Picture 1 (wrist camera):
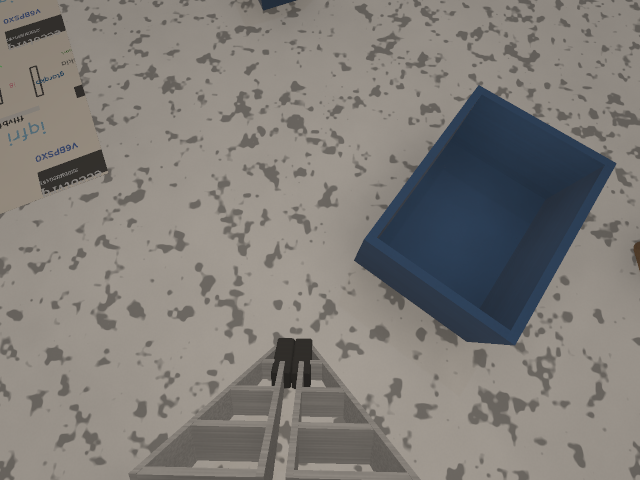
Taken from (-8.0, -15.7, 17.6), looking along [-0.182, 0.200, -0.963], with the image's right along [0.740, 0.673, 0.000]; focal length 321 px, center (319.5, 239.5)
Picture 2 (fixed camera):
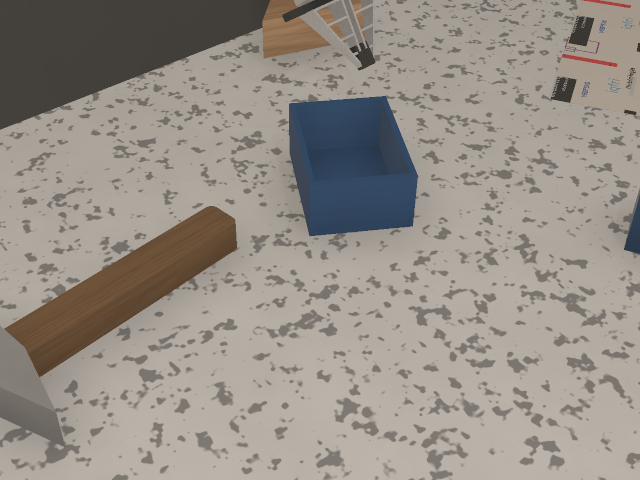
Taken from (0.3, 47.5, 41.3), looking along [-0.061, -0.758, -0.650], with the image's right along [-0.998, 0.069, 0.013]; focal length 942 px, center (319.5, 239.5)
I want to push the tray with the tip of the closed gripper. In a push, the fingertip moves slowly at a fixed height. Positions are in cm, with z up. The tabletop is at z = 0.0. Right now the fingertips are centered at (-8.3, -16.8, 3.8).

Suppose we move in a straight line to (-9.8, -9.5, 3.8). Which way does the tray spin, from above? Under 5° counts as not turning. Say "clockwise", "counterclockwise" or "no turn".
clockwise

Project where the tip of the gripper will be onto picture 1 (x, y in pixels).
(381, 198)

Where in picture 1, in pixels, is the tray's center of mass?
(468, 219)
